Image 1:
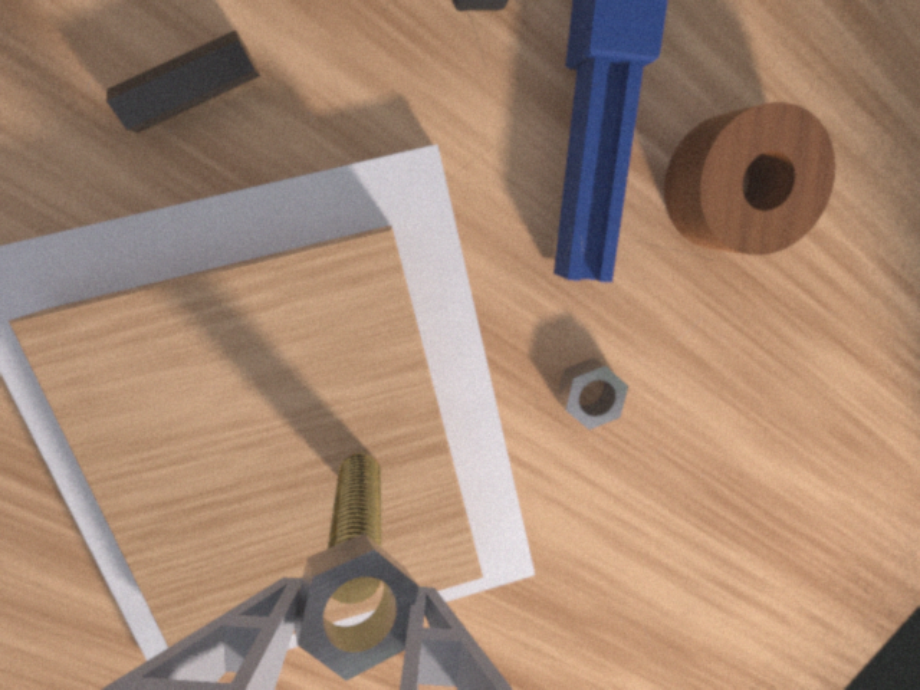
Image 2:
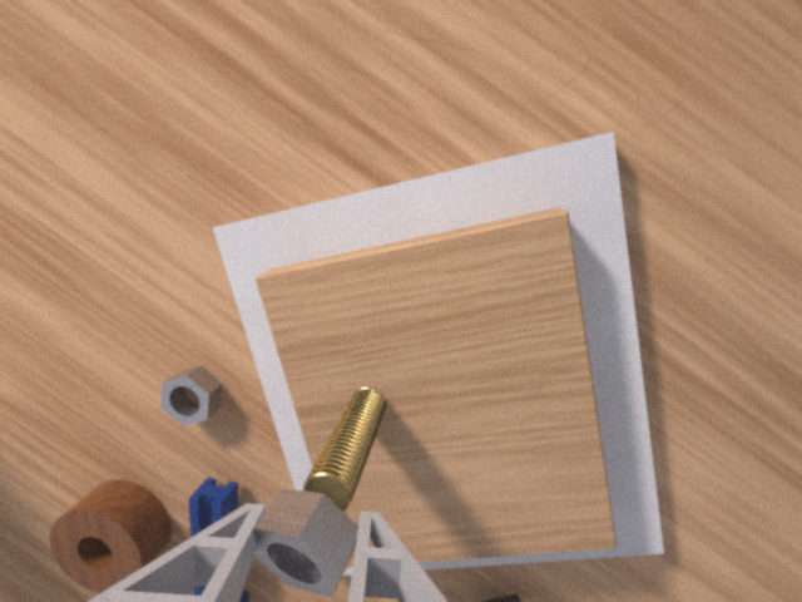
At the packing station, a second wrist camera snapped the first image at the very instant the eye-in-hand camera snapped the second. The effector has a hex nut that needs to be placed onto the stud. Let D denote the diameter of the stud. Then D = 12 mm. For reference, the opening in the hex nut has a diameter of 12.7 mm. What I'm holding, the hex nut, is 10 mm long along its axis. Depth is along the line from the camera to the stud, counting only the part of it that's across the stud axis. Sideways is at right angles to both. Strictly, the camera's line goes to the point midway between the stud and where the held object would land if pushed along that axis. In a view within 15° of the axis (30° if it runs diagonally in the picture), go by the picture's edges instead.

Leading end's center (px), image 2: [318, 520]
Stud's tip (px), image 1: [352, 581]
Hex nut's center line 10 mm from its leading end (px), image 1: [360, 613]
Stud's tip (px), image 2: [326, 495]
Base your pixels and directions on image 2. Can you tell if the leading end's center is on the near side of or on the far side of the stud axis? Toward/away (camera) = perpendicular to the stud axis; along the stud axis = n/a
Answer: Far side
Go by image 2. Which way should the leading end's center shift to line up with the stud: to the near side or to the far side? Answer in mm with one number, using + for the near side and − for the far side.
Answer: 1.9
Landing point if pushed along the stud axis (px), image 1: [352, 572]
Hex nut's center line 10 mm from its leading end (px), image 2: [294, 562]
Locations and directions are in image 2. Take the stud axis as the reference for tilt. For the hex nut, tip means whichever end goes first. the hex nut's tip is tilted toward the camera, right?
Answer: yes
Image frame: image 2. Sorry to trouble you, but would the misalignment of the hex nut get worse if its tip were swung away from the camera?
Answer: No
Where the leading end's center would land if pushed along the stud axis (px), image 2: [326, 503]
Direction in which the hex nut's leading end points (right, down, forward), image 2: [0.36, -0.50, 0.79]
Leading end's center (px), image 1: [350, 591]
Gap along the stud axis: 5.5 mm
